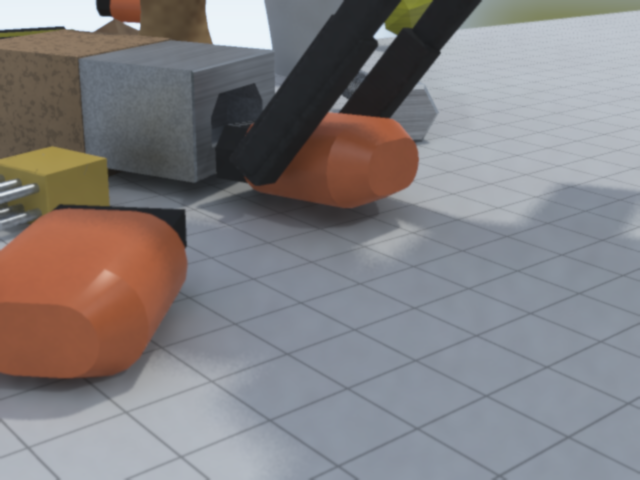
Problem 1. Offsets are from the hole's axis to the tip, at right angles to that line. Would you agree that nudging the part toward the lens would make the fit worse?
Yes
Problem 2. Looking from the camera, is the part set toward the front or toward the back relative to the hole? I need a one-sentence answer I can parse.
It is set toward the front.
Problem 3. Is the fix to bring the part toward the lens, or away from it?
Away from the lens, 2 mm.
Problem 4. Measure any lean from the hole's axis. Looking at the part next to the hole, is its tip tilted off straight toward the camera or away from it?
Its tip is tilted off away from the camera.
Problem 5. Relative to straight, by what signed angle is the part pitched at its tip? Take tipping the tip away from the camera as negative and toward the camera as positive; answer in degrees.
-14°
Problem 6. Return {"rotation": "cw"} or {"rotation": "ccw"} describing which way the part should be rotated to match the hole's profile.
{"rotation": "ccw"}
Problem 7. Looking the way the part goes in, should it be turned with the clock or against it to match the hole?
Against it
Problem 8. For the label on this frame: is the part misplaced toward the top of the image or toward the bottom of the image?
Bottom
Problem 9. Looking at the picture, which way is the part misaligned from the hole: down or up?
Down
